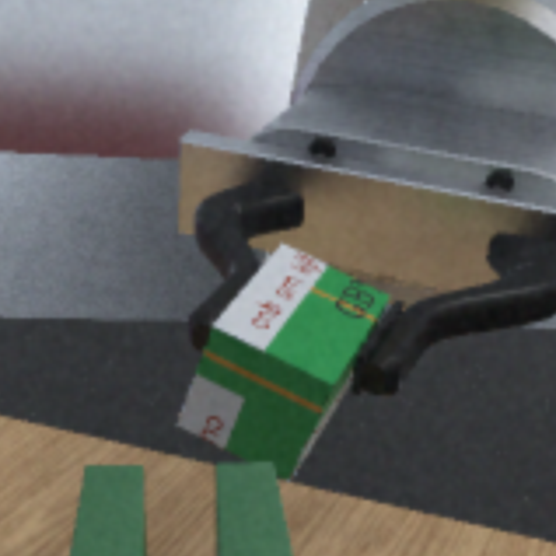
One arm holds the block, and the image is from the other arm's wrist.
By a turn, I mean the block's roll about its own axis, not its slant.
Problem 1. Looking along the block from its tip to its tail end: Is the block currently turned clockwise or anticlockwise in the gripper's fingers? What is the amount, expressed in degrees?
Clockwise, 17 degrees
